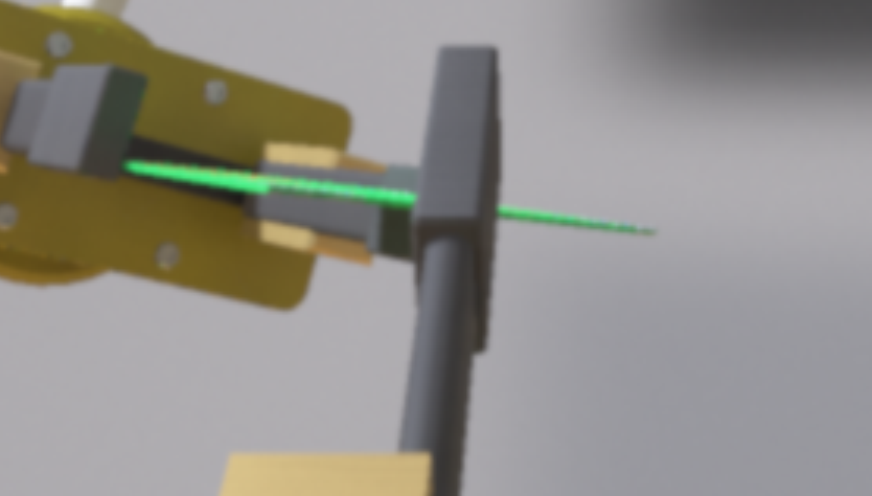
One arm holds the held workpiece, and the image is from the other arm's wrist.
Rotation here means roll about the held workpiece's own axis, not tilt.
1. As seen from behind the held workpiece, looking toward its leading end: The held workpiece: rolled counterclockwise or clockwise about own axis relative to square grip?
clockwise
